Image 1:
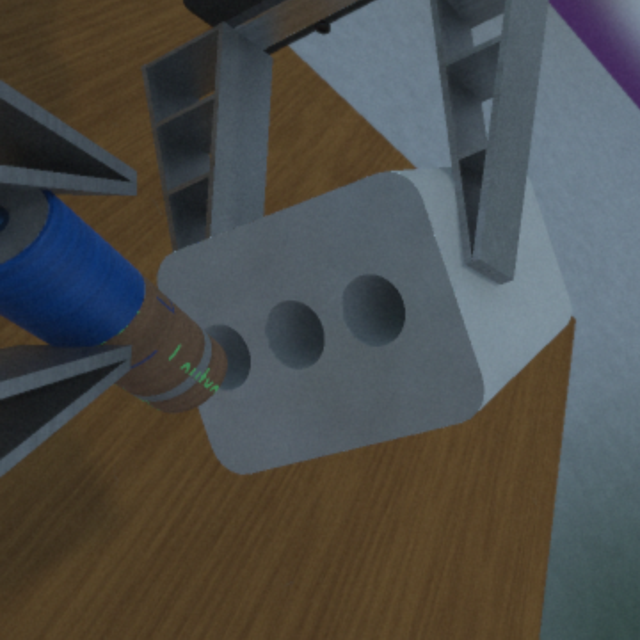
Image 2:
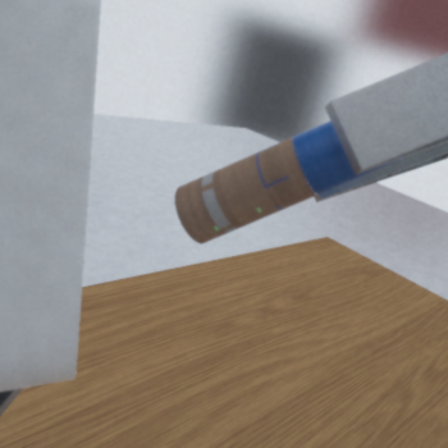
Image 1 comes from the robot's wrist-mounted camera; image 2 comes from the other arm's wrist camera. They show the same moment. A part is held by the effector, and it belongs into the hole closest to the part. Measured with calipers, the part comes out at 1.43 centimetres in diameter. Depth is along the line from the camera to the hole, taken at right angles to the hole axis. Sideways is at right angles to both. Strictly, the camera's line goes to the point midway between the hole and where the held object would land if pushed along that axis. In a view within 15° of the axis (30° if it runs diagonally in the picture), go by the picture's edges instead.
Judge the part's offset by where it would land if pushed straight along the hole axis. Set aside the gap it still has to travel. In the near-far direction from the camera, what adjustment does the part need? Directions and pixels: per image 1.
Move it nearer the camera.
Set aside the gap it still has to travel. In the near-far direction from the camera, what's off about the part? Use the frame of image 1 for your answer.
It's too far from the camera.
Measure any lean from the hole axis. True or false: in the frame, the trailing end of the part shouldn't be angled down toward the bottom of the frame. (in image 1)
False
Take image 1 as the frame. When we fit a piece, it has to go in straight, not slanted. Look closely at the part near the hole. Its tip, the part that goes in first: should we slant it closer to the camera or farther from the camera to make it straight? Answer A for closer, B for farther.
A
